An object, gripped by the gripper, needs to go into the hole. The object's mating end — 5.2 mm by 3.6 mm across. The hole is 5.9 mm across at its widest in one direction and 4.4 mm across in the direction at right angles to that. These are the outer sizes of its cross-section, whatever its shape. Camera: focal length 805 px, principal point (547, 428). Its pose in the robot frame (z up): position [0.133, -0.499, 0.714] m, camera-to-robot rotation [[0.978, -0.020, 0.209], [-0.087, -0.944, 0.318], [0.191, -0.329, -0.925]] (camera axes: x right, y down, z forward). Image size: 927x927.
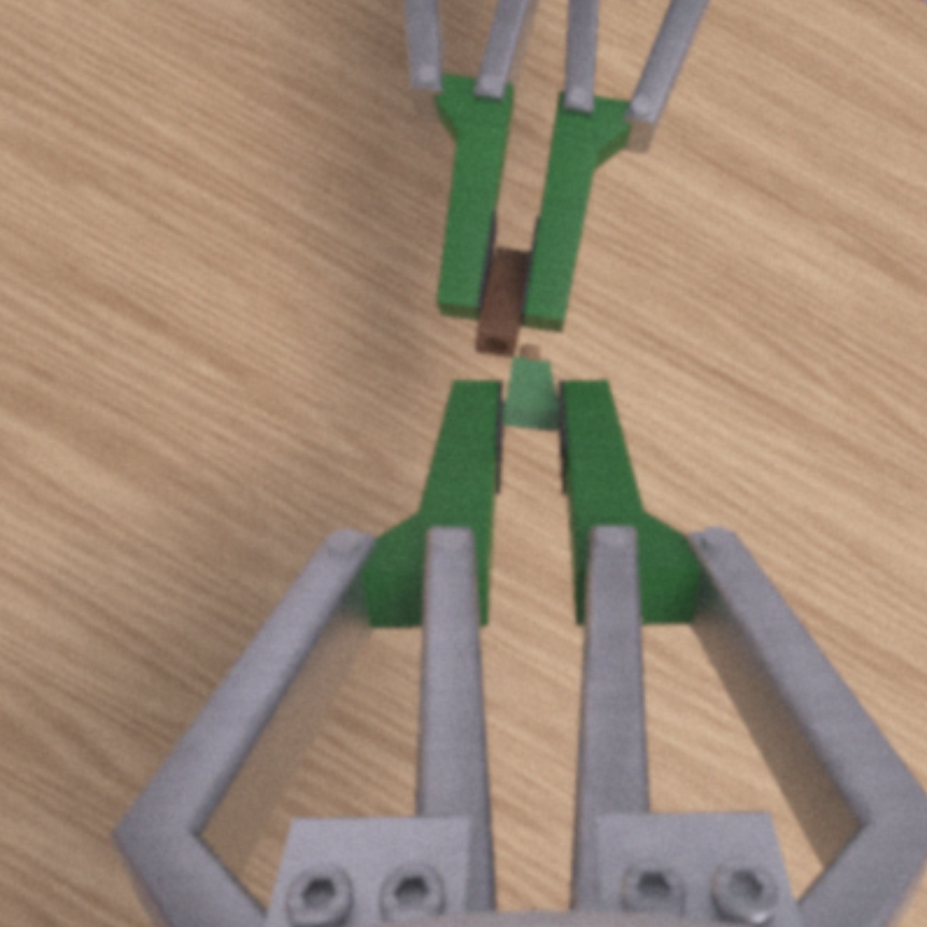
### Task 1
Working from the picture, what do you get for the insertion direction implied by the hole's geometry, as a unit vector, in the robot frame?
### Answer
[0.26, 0.92, -0.30]

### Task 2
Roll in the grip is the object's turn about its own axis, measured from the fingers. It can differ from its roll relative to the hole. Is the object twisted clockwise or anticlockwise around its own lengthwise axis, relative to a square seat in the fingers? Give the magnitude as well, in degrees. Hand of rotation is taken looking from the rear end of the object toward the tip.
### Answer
Hard to tell from this view: somewhere between 28 degrees clockwise and 7 degrees anticlockwise. A closer look or another angle would help.

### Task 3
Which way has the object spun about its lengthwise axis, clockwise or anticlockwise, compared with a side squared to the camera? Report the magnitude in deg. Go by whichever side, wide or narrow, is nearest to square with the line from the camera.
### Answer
Can't tell exactly from this view: probably between 23 degrees clockwise and 12 degrees anticlockwise. A closer look or another angle would help.

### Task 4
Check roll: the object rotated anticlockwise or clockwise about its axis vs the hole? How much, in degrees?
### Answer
Hard to tell from this view: somewhere between 19 degrees clockwise and 16 degrees anticlockwise. A closer look or another angle would help.

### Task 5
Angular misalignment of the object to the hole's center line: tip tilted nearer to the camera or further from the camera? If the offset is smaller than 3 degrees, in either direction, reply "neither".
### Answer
further

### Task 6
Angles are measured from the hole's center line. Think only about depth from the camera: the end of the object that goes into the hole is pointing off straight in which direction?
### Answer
Away from the camera

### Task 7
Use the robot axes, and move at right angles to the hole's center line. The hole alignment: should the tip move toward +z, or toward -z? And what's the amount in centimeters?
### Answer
-z, 0.18 cm

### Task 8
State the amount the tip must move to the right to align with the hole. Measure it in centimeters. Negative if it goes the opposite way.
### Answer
-0.81

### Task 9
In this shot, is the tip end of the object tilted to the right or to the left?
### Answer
It's tilted to the left.

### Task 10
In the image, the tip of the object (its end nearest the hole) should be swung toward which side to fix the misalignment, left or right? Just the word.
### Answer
right

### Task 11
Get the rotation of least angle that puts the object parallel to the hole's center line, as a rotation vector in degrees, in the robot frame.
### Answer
[20, -6, -2]

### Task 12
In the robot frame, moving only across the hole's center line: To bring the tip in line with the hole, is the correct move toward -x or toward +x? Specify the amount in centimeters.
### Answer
-x, 0.78 cm
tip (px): (530, 350)
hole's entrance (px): (495, 345)
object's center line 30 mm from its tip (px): (530, 418)
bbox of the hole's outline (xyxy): [482, 337, 508, 352]
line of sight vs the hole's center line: 46 degrees
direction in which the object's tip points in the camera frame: [-0.02, -0.52, 0.85]
